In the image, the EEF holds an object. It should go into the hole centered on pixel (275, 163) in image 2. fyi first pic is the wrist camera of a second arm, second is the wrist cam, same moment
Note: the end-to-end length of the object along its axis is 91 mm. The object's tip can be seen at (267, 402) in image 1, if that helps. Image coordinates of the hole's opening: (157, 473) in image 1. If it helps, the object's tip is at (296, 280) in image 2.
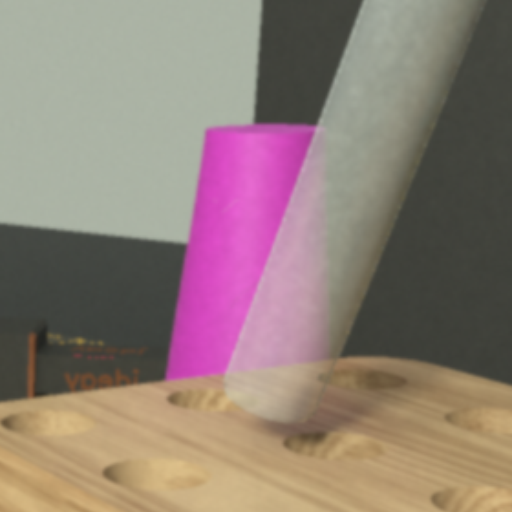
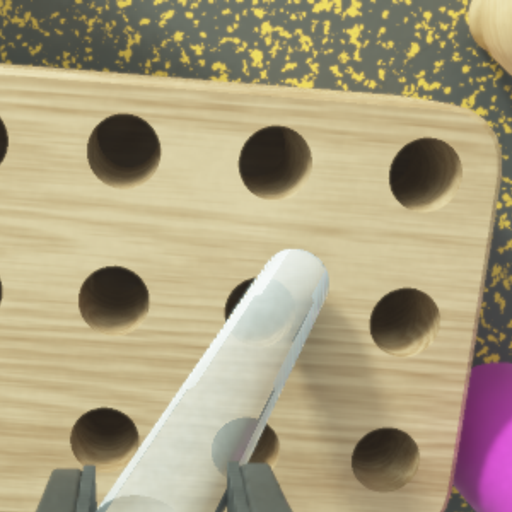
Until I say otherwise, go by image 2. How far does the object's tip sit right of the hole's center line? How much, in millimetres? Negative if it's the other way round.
4
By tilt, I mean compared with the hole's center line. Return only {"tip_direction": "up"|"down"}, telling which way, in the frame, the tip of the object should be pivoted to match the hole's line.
{"tip_direction": "down"}
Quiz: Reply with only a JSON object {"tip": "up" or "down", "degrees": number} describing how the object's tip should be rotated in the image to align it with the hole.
{"tip": "down", "degrees": 7}
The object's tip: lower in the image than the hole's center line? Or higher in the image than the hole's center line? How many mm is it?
Lower, 19 mm
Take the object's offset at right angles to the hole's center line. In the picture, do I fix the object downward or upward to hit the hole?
Fix it upward in the picture.
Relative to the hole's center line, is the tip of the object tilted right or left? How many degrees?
Right, 16°
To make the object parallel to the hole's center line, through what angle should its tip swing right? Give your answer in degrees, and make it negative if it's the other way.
-16
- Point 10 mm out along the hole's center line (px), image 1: (161, 388)
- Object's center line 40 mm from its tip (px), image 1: (398, 66)
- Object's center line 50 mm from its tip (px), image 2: (232, 391)
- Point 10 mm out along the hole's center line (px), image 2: (281, 169)
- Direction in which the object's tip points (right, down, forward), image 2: [0.27, -0.39, 0.88]
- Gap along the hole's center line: 5 mm
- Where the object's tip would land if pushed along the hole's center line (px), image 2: (292, 275)
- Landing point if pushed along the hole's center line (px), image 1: (263, 442)
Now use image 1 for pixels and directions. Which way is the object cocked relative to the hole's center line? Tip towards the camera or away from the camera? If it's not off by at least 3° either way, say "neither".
Away
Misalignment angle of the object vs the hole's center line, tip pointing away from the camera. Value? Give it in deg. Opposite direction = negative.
8
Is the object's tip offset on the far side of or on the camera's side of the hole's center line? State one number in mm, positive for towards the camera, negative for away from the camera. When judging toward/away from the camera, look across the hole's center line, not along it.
-15
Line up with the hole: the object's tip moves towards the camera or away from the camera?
Towards
